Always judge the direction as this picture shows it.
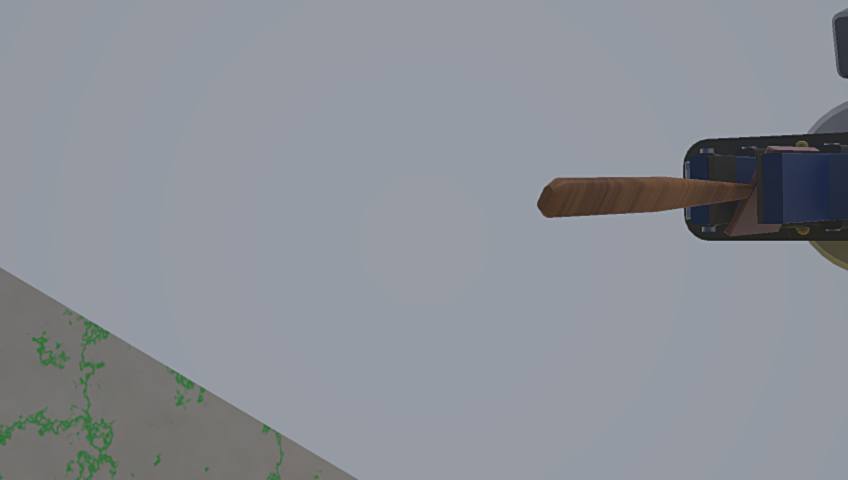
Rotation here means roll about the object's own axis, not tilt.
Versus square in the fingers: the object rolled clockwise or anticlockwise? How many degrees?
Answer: 30° clockwise

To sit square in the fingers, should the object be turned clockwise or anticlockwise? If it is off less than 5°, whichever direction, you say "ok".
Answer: Anticlockwise
